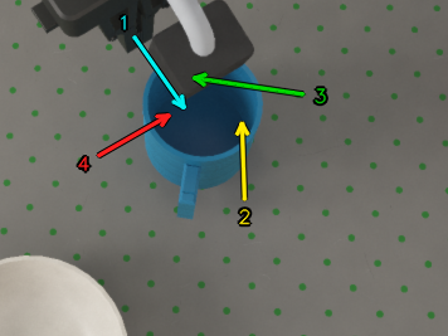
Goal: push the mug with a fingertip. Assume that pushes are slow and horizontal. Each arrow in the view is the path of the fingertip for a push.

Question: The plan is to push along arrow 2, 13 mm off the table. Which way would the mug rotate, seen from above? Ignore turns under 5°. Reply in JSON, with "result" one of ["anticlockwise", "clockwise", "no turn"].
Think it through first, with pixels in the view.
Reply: The push goes from [244, 198] to [241, 123].
In the view, it goes mostly up.
The center of mass is at [198, 131]. Projected to the push's height, it's at [197, 140].
The push's line passes right of the center of mass.
Pushing up, right of the center of mass, turns it counterclockwise.
Answer: {"result": "anticlockwise"}
